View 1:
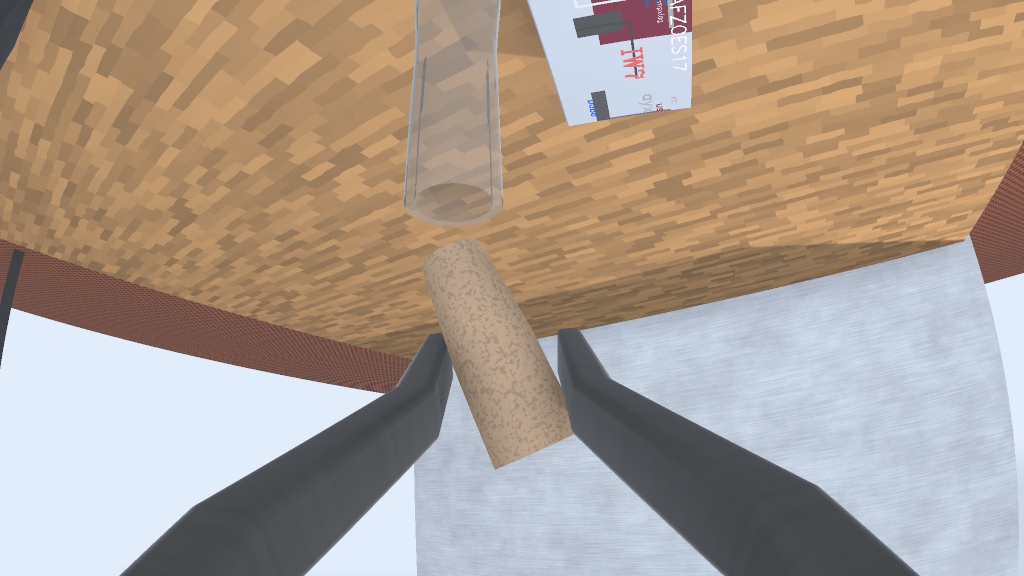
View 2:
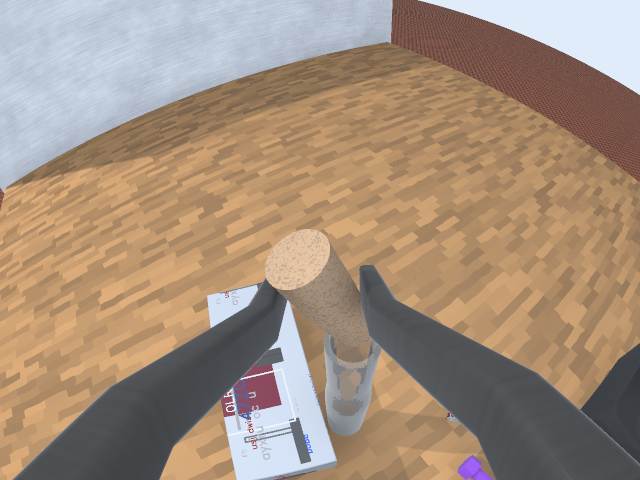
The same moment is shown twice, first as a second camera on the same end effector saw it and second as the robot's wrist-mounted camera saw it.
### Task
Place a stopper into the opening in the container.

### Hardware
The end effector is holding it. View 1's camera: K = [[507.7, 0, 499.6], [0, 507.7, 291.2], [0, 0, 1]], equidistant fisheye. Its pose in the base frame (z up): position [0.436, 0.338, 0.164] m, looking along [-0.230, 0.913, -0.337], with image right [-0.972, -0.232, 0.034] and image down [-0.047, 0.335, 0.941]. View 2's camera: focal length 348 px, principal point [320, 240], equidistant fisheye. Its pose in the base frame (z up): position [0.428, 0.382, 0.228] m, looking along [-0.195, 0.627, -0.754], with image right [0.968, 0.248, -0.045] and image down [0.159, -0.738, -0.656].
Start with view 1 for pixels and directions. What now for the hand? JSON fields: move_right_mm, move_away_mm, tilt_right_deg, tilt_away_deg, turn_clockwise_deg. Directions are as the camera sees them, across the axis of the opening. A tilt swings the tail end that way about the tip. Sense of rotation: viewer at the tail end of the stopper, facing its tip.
{"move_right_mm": 0.2, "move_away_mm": 1.4, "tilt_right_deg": -22, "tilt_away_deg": 3, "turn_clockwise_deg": 0}
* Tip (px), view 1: [452, 257]
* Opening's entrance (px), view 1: [453, 203]
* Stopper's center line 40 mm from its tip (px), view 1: [531, 434]
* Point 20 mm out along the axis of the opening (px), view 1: [453, 287]
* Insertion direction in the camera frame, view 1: [-0.03, -0.94, 0.34]
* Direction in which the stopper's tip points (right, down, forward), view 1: [-0.40, -0.86, 0.32]
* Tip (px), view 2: [355, 328]
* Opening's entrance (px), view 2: [353, 341]
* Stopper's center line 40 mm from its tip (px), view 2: [302, 265]
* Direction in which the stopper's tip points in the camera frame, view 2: [0.41, 0.59, 0.69]
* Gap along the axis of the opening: 13.7 mm
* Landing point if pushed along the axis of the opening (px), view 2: [353, 344]
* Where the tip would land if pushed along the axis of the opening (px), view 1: [452, 200]
